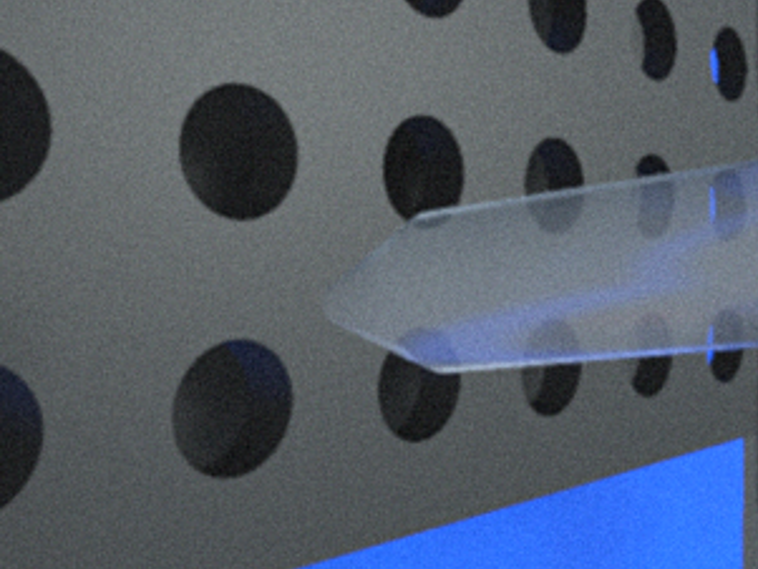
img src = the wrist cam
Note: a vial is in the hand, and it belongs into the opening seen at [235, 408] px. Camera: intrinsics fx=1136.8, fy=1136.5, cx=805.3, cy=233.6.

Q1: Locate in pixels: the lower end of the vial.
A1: (337, 304)

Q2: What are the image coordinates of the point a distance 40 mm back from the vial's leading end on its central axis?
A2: (707, 259)

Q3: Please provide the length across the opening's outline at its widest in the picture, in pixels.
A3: 144 px

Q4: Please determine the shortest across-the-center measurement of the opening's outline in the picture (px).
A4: 117 px

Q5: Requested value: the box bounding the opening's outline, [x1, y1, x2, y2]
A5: [172, 338, 292, 479]

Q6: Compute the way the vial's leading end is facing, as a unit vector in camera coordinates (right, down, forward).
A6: [-0.91, 0.11, 0.40]

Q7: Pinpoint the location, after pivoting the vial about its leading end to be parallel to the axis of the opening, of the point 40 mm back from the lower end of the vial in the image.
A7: (708, 316)

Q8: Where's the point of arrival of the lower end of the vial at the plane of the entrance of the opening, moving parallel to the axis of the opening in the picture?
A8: (167, 298)

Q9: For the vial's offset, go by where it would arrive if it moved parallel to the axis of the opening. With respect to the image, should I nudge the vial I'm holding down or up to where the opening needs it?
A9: down

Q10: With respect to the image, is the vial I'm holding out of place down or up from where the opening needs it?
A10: up

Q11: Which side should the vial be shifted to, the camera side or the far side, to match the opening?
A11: The far side, 9.9 mm.

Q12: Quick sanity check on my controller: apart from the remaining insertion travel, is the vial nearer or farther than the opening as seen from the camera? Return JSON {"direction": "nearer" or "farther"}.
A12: {"direction": "nearer"}

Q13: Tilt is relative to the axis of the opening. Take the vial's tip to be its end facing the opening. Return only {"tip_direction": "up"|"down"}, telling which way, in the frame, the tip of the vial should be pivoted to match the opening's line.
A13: {"tip_direction": "up"}

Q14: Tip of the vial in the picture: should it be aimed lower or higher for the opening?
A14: higher
